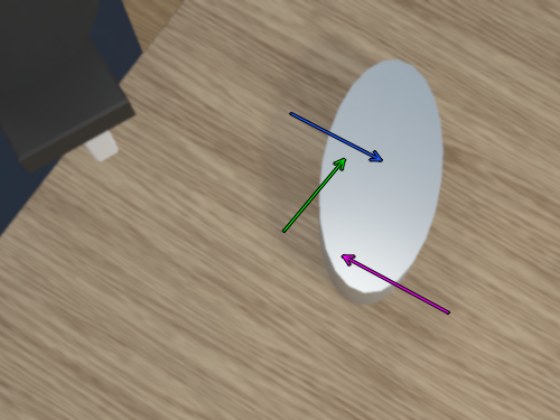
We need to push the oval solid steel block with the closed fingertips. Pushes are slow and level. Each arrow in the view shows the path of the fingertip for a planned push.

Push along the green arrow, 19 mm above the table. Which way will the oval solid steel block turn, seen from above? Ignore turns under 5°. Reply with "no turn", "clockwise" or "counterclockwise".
clockwise
